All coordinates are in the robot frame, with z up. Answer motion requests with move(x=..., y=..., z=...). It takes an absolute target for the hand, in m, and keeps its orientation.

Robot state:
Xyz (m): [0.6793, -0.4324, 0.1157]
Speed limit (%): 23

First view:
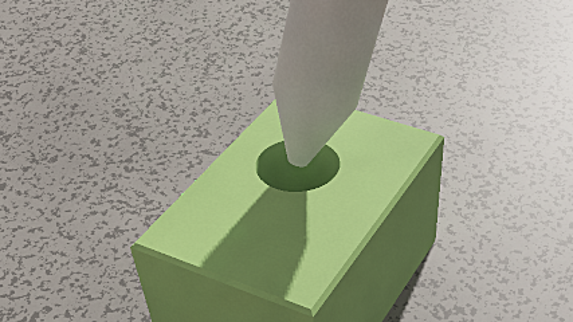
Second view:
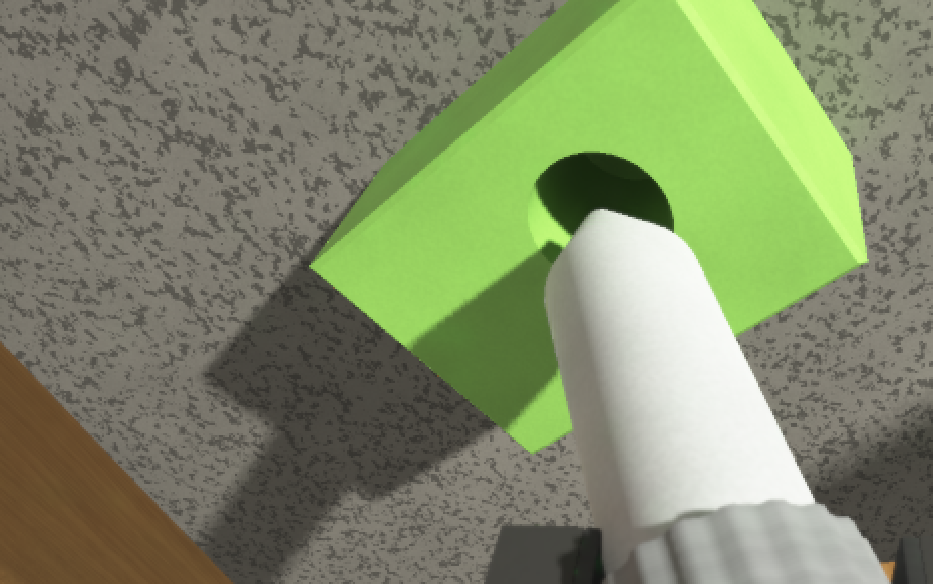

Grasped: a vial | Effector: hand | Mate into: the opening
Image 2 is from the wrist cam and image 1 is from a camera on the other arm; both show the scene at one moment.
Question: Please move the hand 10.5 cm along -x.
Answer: move(x=0.5743, y=-0.4324, z=0.1157)
